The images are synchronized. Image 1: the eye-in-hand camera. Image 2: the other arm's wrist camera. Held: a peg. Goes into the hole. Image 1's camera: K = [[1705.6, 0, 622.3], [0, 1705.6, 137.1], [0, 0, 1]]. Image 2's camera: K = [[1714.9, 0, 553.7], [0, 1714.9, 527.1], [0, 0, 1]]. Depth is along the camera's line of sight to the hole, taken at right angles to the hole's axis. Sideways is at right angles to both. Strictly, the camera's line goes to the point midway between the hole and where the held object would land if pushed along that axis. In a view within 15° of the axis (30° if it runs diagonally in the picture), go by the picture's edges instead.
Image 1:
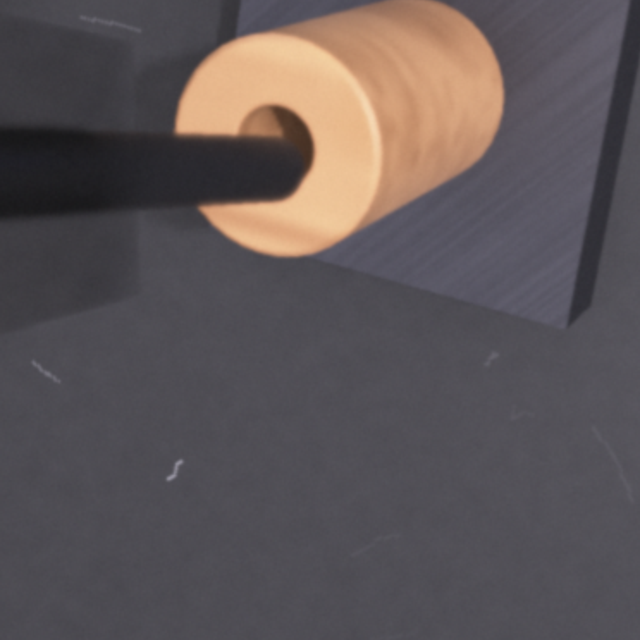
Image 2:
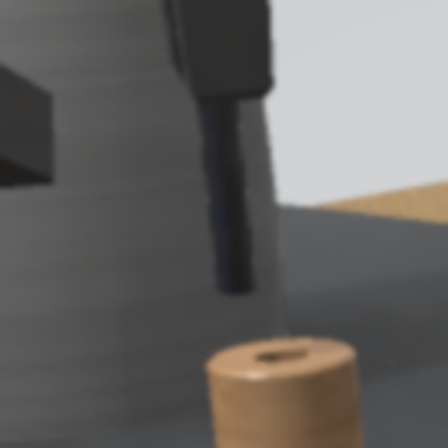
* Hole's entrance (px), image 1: [273, 147]
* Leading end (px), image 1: [274, 169]
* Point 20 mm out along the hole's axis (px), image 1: [120, 209]
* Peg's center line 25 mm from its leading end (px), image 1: [58, 171]
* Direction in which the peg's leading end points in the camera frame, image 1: [0.25, 0.01, 0.97]
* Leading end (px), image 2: [237, 288]
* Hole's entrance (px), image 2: [281, 355]
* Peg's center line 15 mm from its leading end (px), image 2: [222, 153]
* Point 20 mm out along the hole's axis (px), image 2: [262, 172]
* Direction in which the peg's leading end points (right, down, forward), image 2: [0.01, 0.86, 0.50]
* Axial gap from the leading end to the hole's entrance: 7.9 mm
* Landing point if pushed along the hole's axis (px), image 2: [244, 359]
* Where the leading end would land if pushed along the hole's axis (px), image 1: [325, 147]
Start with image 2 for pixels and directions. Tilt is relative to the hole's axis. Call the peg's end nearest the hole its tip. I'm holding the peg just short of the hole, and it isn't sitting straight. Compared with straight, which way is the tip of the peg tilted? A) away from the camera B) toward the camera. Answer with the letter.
A
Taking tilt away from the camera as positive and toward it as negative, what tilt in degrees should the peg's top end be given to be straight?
+11°
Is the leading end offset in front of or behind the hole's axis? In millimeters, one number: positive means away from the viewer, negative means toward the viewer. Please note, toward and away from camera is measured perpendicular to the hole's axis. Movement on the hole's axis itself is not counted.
-0.6
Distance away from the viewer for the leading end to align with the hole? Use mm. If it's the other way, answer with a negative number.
0.6
